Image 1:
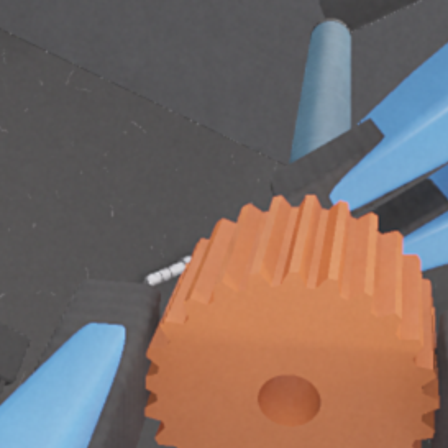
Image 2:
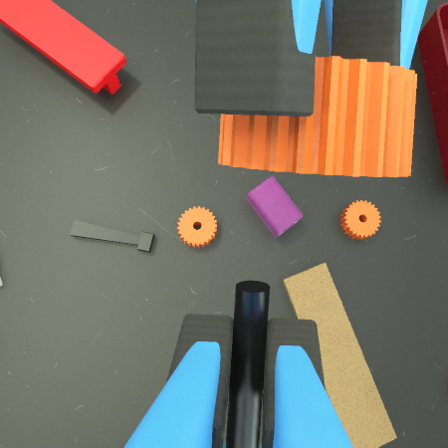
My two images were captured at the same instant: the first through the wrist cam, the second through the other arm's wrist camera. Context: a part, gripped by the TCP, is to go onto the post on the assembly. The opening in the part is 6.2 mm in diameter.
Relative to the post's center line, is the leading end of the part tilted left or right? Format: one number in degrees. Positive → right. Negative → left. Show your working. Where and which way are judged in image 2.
Leading end at (313, 168)
10 mm back along its center line: (317, 104)
If it were straight, that would be at (318, 103)
The difference has a component of 0.6 px left
At about 6.51 px/mm, that's 0.6 / 6.51 = 0.1 mm
Its tail end leans asin(0.1 / 10) = 1° that way, so its leading end points right
Answer: 1

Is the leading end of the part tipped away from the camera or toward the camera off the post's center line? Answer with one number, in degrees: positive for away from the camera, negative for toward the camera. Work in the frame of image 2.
-4

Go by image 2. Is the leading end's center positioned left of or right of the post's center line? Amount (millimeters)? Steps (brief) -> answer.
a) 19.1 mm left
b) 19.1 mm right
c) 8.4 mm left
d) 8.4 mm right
Leading end at (313, 168), post at (253, 286)
Gap along the axis ≈ 21.0 mm
Pushed straight on, it lands at (303, 300)
Its miss has a component of 51.4 px right
Scale that way ≈ 6.15 px/mm
Offset = 51.4 / 6.15 = 8.4 mm
Answer: d

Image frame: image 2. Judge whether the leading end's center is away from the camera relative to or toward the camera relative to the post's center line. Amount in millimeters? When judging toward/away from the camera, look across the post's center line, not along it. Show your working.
Image 2: leading end at (313, 168), post at (253, 286)
Image 1: leading end at (306, 308), post at (310, 283)
Let g be the gap along the axis, d the offset away from image 2's camera, and s the offset to the right in image 2
s ≈ 8.4 mm
In image 2 it looks 18.0 mm out along the axis: 0.94 g + 0.34 d - 0.02 s = 18.0
In image 1 it looks -0.2 mm across the axis (right is positive): -0.87 d - 0.5 s = -0.2
Solving: g = 21.0 mm, d = -4.6 mm
Answer: Toward, 4.6 mm
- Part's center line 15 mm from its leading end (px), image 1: (289, 400)
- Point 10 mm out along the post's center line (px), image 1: (306, 324)
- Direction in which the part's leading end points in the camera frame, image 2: [-0.06, 1.00, 0.01]
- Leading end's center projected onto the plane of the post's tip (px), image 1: (313, 222)
